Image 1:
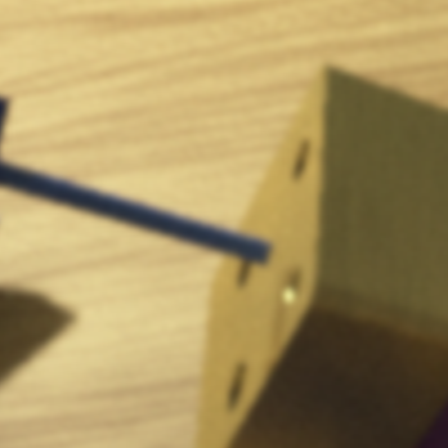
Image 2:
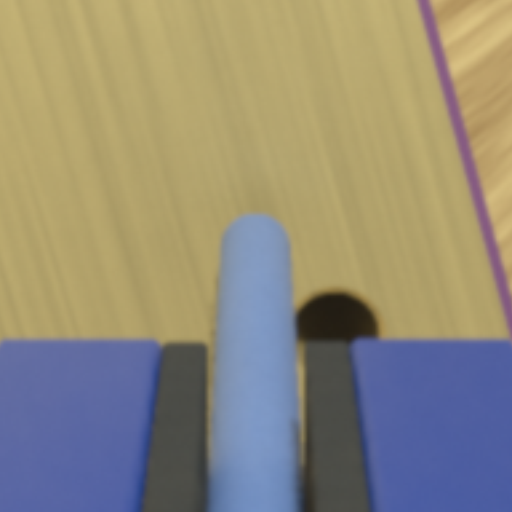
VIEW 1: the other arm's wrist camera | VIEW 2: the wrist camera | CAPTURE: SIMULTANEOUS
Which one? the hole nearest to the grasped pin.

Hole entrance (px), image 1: (293, 284)
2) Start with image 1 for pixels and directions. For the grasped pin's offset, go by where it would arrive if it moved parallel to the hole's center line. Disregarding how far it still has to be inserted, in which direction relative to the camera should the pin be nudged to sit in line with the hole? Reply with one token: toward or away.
toward
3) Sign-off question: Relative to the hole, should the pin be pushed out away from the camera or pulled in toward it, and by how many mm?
In toward the camera, 8.2 mm
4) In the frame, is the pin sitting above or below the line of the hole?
Above
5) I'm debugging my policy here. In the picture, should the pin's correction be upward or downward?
Downward
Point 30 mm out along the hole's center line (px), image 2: (352, 490)
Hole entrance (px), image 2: (335, 337)
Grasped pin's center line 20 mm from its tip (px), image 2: (255, 333)
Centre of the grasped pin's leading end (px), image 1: (268, 254)
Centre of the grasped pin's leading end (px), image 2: (255, 247)
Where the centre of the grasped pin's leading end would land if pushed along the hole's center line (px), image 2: (255, 232)
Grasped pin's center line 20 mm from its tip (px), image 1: (152, 219)
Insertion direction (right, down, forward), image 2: [0.00, -0.18, 0.98]
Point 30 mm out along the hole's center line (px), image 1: (115, 232)
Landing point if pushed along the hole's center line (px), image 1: (289, 261)
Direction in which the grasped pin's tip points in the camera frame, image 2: [0.00, -0.18, 0.98]
